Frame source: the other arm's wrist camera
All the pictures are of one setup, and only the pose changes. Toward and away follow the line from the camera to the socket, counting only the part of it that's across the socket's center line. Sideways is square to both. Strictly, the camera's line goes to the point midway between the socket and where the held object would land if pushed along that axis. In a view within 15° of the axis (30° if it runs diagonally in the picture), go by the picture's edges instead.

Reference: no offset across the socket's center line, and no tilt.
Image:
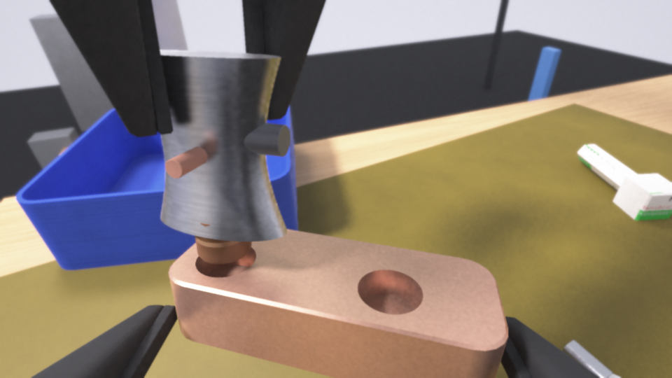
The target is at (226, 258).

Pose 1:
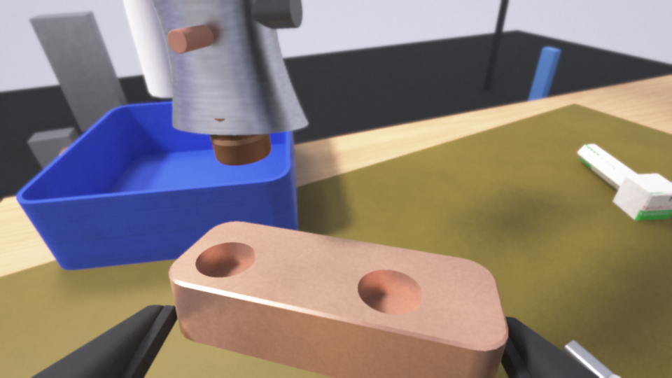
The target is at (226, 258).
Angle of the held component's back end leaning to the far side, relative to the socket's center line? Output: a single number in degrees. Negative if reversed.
-3
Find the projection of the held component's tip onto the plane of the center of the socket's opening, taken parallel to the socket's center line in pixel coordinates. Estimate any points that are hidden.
(252, 249)

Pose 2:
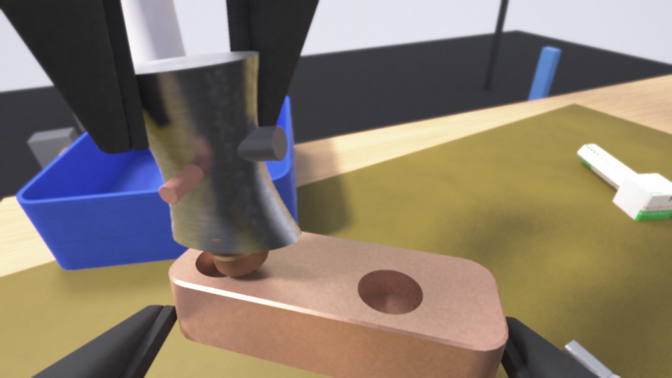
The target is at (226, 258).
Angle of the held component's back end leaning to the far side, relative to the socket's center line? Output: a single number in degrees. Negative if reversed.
-3
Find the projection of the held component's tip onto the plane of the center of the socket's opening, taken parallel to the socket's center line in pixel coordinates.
(244, 266)

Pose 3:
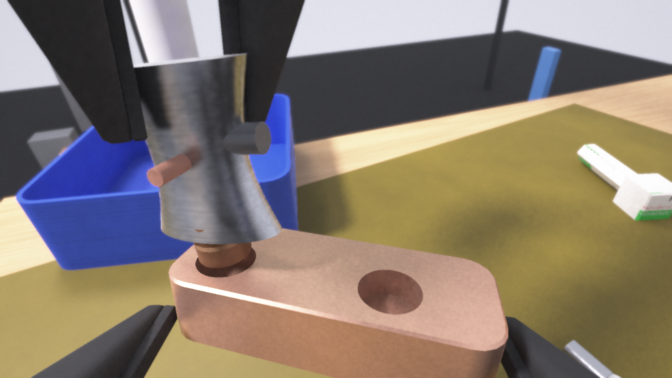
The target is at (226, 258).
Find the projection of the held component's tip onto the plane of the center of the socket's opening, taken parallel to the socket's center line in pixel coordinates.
(226, 258)

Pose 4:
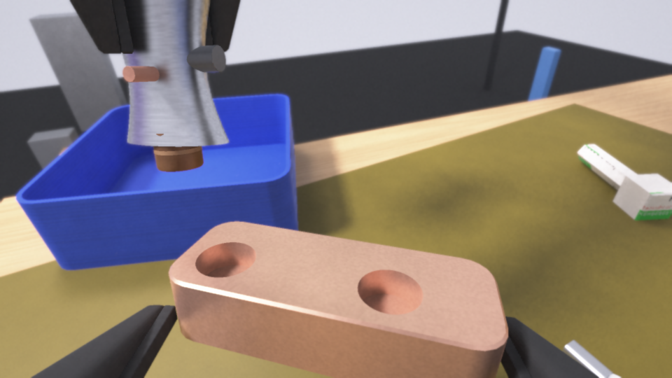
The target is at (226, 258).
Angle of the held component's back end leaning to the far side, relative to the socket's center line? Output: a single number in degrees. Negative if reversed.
7
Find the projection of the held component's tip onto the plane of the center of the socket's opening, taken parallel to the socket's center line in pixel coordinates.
(188, 211)

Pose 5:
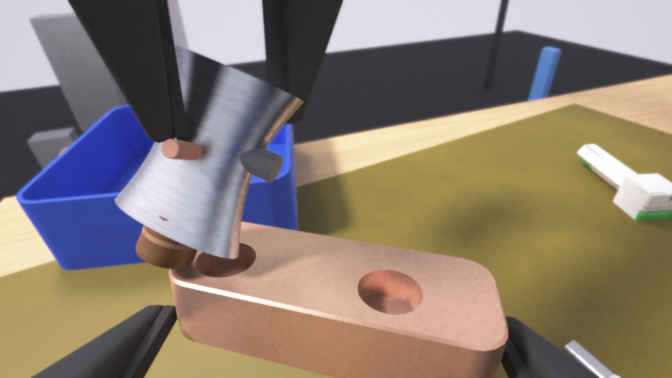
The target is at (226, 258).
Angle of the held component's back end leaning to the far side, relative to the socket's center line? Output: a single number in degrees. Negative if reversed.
7
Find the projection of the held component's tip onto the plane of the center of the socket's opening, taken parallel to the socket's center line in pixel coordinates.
(167, 268)

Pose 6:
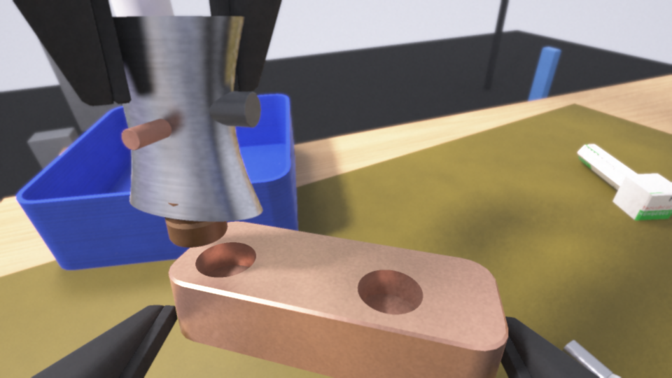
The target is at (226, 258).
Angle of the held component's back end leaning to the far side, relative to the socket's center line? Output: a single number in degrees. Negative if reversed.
1
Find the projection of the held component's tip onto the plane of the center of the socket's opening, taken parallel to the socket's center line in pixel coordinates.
(204, 264)
